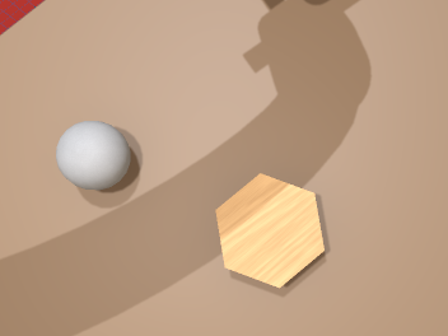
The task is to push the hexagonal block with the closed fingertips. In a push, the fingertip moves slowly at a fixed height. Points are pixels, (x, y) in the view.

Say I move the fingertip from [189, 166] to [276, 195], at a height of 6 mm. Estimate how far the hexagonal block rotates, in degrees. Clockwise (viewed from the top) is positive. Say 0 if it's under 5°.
22
